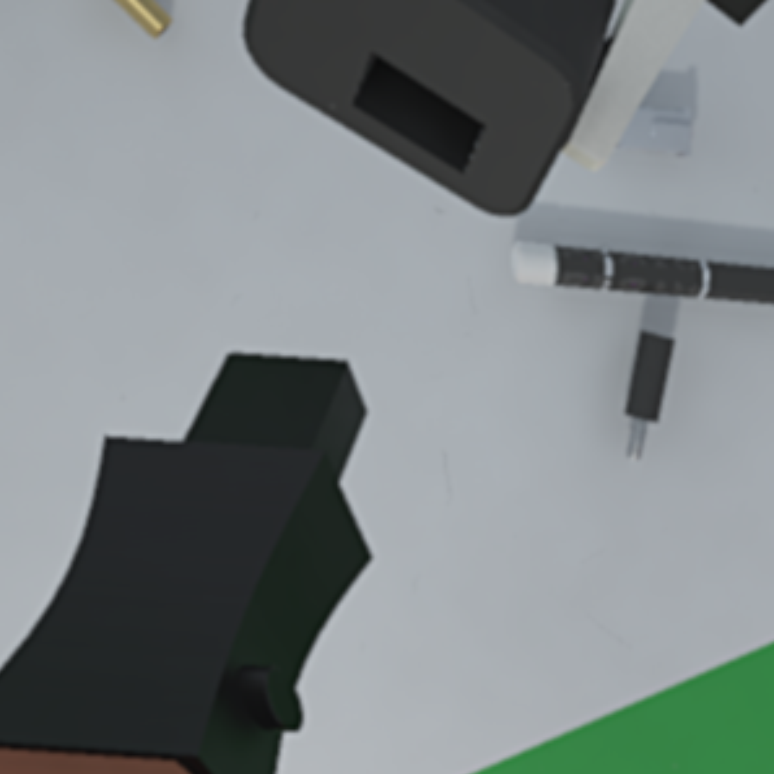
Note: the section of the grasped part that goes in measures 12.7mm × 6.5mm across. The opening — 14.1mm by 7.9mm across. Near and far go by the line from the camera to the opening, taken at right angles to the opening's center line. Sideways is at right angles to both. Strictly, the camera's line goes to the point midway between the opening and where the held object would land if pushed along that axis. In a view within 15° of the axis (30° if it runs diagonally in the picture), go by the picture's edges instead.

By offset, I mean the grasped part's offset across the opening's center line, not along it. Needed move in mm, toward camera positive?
6.0 mm

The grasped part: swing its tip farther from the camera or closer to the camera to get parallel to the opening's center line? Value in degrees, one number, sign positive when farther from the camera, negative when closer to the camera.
0

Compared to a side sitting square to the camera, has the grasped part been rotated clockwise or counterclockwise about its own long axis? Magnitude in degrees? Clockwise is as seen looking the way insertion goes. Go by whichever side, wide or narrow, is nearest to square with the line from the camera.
Counterclockwise, 35°

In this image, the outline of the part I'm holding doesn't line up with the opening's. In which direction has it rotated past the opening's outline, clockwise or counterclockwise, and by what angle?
Counterclockwise, 34°.
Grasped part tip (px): [300, 379]
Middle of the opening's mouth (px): [419, 115]
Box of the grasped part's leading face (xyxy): [232, 351, 366, 406]
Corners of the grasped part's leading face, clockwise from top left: [232, 351], [347, 359], [366, 406], [255, 399]
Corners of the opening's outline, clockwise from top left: [371, 50], [486, 125], [463, 174], [351, 104]
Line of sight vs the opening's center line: 36°

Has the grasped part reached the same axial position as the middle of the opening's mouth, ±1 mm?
No
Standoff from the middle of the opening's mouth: 42.2 mm
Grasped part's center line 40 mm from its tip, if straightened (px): [163, 683]
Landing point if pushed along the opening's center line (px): [403, 153]
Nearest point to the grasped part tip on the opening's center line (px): [315, 343]
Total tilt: 0°
